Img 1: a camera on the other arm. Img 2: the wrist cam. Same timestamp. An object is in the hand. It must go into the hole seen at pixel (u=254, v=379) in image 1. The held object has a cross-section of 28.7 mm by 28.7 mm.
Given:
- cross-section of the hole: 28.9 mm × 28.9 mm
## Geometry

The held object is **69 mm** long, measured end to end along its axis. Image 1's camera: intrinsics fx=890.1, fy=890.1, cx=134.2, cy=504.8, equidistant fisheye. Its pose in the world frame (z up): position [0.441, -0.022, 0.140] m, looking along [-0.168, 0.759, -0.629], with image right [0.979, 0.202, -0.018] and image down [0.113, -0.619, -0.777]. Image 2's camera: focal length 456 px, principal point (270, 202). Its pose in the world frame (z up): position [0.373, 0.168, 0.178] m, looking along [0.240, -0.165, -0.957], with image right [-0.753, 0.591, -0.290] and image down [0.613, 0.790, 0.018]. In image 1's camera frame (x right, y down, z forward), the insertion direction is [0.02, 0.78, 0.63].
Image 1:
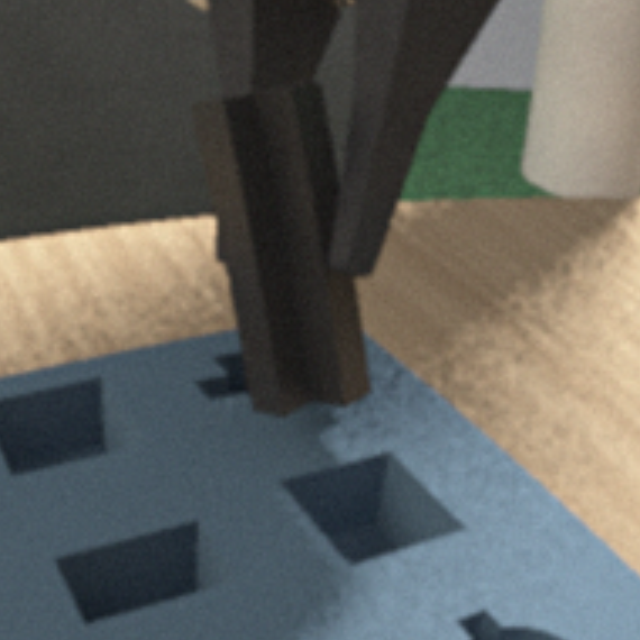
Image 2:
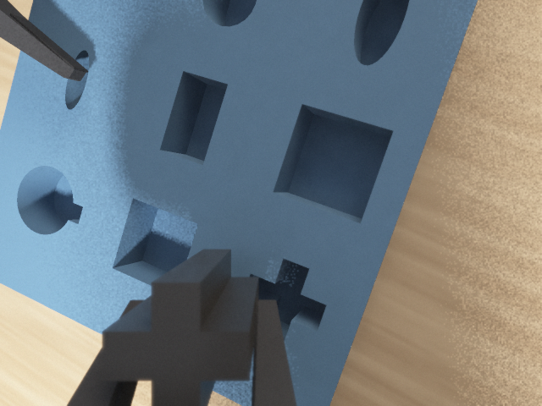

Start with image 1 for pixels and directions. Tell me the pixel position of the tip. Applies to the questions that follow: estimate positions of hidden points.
(310, 391)
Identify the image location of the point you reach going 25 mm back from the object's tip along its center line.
(292, 287)
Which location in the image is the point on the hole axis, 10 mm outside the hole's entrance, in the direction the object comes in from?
(256, 344)
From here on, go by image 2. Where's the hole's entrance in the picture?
(283, 301)
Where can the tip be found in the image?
(217, 290)
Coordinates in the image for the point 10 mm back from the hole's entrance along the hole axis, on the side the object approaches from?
(275, 308)
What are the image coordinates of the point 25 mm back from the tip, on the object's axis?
(207, 306)
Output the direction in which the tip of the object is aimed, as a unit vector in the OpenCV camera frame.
[0.00, 0.01, 1.00]
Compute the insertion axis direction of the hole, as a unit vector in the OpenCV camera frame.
[0.29, -0.02, 0.96]
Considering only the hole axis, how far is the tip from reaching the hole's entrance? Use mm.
8.4 mm
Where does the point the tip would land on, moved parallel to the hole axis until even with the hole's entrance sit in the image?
(226, 286)
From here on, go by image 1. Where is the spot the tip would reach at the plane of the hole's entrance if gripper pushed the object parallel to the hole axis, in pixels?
(306, 421)
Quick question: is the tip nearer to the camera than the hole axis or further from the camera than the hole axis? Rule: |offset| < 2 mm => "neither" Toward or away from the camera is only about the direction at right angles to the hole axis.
Nearer
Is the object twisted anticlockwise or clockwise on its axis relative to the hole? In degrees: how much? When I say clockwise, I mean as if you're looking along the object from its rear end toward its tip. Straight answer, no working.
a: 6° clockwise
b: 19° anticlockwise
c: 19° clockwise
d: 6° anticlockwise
b
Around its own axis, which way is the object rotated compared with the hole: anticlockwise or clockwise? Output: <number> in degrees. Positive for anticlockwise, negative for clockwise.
19
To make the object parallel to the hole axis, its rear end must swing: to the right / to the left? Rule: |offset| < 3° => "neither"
Right
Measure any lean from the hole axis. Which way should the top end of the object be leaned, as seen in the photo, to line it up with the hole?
Right
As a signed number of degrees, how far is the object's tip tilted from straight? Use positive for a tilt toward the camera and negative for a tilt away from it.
+10°
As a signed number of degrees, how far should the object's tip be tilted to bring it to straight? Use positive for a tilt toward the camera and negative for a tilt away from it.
-10°
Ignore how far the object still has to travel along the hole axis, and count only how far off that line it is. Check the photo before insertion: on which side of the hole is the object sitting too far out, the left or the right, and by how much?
The right, 13.7 mm
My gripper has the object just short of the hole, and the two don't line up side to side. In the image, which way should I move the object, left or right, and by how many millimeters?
Left, 13.7 mm
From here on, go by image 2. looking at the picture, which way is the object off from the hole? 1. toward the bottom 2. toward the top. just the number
2
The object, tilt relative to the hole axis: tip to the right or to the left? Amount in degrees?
17° left
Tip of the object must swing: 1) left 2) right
2
